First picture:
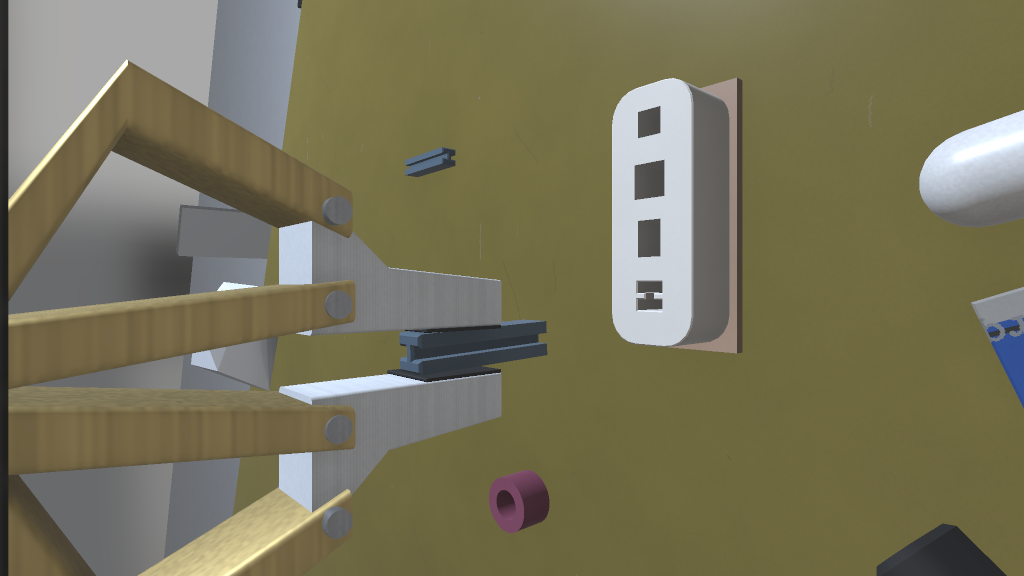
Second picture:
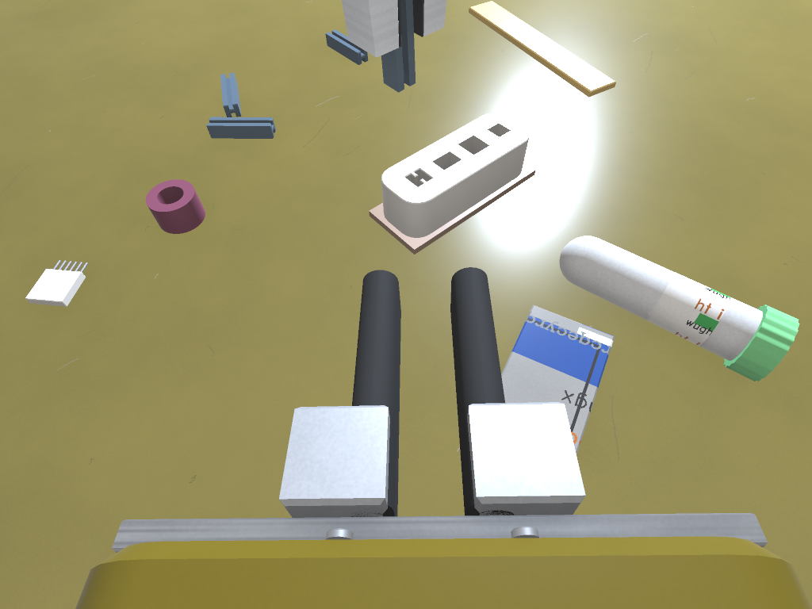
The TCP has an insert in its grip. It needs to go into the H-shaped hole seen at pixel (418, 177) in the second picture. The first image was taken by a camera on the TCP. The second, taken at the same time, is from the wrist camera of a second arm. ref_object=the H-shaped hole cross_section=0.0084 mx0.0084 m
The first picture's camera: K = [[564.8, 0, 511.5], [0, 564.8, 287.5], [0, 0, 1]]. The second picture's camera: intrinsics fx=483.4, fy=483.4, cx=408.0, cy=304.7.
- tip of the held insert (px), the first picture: x=536, y=336
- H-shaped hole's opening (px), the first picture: x=649, y=296
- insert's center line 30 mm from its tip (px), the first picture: x=430, y=350
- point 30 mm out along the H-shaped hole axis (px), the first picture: x=581, y=297
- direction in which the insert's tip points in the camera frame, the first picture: [0.75, -0.04, 0.66]
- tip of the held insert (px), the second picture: x=399, y=84
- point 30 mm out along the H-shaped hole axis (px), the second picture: x=419, y=115
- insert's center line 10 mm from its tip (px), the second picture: x=397, y=56
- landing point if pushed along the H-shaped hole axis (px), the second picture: x=402, y=186
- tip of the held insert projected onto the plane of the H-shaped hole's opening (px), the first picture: x=649, y=327
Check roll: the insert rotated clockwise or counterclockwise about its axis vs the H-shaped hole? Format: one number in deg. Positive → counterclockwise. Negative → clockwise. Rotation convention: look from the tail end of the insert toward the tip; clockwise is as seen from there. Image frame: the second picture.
0
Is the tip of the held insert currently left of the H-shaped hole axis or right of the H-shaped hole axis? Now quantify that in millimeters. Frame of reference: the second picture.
left, 7.0 mm
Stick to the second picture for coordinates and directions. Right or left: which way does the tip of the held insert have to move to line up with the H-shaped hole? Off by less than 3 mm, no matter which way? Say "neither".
right
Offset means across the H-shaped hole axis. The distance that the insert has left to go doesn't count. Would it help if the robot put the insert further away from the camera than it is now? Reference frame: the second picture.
Yes
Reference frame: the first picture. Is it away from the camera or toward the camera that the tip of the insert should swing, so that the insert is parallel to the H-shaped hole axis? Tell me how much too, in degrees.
away, 1°
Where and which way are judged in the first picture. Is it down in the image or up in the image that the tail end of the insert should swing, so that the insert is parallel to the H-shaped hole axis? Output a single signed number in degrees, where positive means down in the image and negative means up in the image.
-2
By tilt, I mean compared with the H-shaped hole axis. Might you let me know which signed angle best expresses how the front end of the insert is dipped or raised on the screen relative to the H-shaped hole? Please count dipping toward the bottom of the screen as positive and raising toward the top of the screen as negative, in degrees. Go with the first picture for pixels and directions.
-2°
